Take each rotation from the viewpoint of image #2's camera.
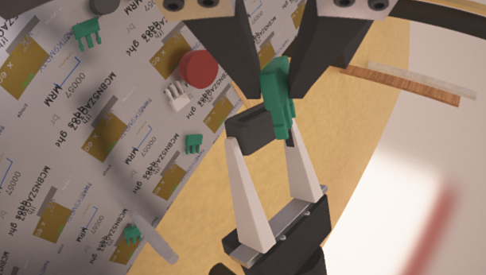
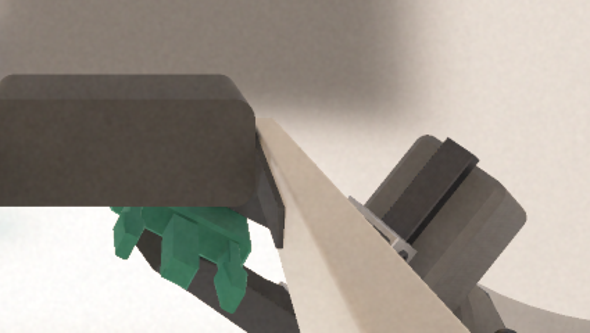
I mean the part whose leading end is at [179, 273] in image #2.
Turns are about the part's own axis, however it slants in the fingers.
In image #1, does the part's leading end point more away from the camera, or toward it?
away
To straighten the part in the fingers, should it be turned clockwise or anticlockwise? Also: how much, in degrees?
13° clockwise
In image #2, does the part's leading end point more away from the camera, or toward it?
toward
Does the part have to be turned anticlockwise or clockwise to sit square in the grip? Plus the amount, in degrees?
13° clockwise
